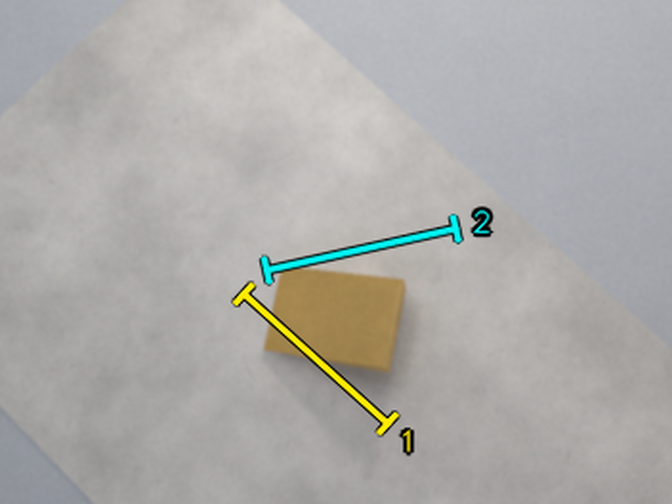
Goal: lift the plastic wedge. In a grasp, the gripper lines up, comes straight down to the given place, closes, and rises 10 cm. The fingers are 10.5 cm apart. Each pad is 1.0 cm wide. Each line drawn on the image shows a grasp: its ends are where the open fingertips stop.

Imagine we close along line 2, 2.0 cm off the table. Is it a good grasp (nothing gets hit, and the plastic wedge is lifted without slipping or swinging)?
No.
